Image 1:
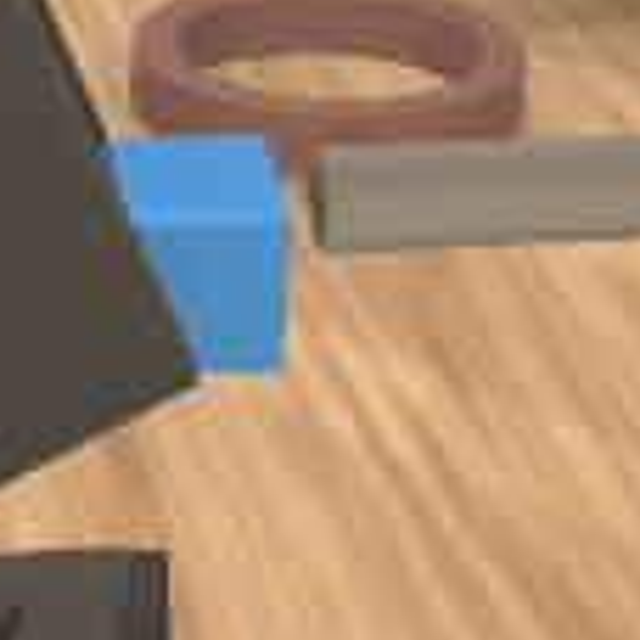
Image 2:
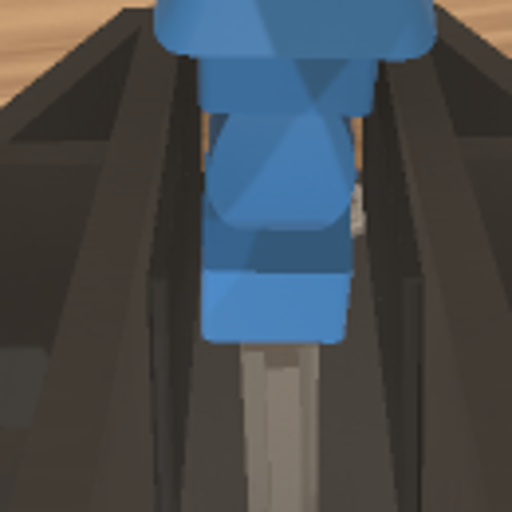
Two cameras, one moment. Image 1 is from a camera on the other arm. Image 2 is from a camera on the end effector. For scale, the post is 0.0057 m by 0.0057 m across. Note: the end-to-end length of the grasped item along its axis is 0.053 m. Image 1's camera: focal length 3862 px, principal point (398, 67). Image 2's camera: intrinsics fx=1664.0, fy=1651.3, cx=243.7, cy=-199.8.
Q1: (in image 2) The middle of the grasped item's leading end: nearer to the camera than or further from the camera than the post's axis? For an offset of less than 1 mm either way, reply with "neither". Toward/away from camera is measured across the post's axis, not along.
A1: Further
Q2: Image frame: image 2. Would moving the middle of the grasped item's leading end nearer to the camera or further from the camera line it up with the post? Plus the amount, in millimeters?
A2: 3.0 mm nearer
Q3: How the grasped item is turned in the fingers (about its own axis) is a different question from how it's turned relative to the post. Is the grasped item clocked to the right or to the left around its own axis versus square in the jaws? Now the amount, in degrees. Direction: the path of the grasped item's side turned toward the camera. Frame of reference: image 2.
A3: 0 degrees
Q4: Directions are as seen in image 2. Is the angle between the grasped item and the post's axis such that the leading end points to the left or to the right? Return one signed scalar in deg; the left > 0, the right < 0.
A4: +3
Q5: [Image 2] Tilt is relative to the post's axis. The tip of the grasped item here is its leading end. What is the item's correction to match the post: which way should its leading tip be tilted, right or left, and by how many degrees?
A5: Right, 3 degrees
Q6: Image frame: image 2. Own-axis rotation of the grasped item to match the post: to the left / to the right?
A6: Right
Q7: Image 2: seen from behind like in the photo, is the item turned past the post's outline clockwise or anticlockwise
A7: clockwise
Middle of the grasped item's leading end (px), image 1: (274, 252)
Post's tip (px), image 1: (317, 201)
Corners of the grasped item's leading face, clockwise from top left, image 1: (265, 129), (292, 215), (283, 376), (257, 286)
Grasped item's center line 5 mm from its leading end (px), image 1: (188, 254)
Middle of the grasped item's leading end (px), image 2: (272, 281)
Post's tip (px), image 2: (278, 333)
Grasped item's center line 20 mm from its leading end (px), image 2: (282, 118)
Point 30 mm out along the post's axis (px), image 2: (273, 85)
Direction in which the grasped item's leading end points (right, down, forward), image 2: [-0.03, 0.75, 0.67]
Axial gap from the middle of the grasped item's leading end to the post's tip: 2.4 mm
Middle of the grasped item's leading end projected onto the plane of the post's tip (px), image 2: (272, 298)
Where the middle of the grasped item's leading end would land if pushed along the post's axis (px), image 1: (315, 250)
